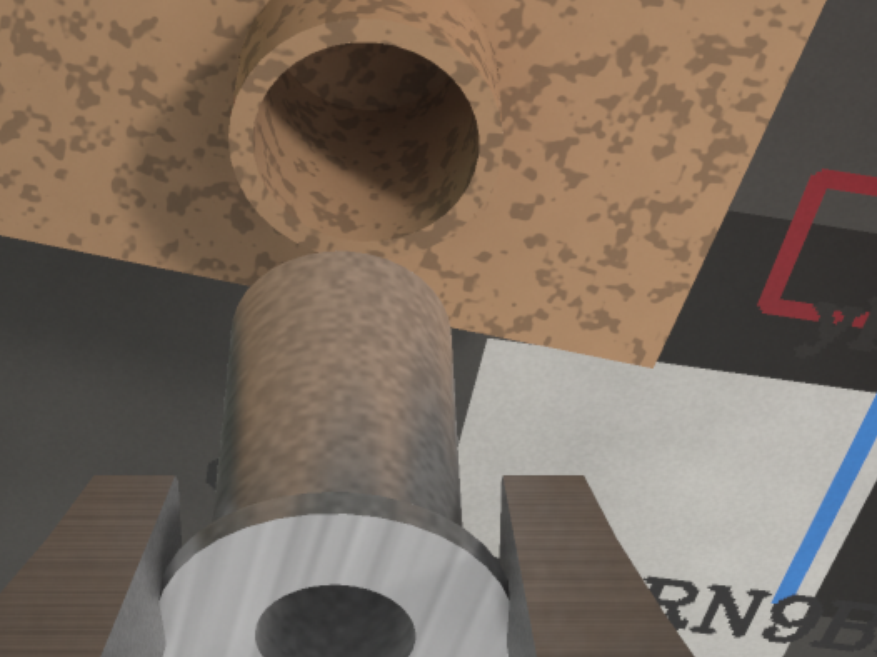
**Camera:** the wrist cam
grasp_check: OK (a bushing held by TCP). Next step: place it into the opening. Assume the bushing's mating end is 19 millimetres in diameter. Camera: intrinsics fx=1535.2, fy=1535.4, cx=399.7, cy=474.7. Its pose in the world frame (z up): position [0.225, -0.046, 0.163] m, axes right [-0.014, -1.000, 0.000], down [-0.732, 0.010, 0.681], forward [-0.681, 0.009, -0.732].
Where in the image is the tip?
(341, 339)
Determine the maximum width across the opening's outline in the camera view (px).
226
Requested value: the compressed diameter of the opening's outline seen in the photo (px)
198
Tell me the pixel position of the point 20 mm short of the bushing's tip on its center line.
(338, 507)
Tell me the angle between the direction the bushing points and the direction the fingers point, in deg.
24
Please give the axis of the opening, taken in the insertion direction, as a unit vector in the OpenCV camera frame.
[0.00, -0.68, 0.73]
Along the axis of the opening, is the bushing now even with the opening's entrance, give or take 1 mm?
no
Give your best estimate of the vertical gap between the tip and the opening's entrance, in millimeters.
15.8
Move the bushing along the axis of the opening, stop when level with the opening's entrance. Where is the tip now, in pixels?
(346, 236)
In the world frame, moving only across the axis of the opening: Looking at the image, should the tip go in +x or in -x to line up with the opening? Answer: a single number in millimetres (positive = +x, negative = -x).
+9.5
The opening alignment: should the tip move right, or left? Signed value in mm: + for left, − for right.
-1.5
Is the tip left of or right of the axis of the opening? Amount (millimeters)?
1.5 mm left
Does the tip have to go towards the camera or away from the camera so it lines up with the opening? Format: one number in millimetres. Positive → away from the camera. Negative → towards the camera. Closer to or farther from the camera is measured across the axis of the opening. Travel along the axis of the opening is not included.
-9.6
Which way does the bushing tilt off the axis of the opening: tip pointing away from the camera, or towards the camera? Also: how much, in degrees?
2 degrees towards
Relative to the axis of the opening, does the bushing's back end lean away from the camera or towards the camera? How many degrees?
2 degrees away
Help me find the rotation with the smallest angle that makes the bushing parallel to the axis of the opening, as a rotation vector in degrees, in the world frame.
[-1, 2, 0]
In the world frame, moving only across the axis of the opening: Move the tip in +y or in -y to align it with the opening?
-y
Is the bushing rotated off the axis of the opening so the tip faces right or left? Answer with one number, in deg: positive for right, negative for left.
-1
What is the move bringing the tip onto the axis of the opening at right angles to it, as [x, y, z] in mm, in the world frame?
[9.5, -2.1, 0.0]
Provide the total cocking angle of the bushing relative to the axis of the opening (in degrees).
2
